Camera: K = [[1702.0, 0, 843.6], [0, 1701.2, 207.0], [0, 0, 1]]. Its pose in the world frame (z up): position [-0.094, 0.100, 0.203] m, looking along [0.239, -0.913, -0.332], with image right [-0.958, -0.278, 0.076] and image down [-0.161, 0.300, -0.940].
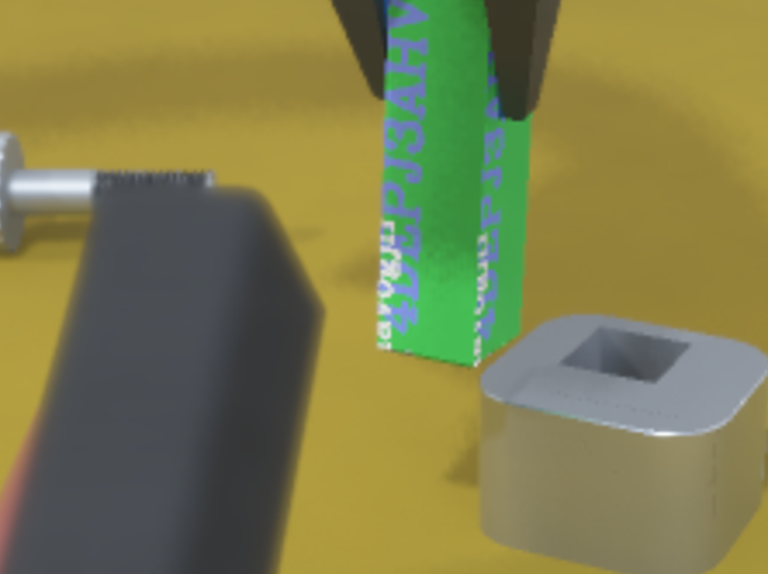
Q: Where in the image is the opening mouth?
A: (626, 353)
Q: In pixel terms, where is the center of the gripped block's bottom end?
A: (450, 345)
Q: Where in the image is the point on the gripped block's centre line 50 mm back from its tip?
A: (462, 51)
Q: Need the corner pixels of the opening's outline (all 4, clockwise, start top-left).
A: (558, 364), (600, 326), (692, 344), (655, 383)
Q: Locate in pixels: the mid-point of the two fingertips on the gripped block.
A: (455, 105)
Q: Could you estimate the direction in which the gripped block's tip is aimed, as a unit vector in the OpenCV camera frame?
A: [-0.10, 0.96, 0.26]
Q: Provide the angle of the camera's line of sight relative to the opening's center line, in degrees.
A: 65.3°
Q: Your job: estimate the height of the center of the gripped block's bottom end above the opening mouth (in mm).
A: 12.6 mm
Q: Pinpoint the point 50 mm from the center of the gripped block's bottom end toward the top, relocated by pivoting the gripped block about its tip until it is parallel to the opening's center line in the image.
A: (449, 55)
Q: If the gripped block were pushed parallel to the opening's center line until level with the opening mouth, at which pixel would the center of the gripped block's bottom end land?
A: (450, 413)
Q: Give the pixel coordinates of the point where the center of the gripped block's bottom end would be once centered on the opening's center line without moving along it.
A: (629, 291)
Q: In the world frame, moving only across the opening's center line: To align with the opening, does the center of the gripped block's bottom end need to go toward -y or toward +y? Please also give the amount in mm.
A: -y, 35.0 mm
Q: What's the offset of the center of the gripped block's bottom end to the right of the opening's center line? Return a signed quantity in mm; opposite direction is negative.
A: -30.7
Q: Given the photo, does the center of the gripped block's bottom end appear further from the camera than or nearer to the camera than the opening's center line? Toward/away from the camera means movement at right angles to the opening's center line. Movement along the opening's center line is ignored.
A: nearer
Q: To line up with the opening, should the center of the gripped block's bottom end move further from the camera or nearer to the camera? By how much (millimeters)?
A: further, 24.2 mm
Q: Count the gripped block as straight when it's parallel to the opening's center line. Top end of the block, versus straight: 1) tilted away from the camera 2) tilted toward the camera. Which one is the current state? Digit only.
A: 1
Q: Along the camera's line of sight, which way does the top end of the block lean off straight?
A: Away from the camera
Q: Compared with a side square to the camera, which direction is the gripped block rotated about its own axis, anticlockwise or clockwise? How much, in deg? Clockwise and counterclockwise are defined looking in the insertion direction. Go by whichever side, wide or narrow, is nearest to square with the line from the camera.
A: clockwise, 26.6°
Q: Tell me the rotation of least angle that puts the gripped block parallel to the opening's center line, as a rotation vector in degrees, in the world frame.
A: [-4, 0, 0]
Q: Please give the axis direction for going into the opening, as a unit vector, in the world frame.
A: [0.00, 0.00, -1.00]
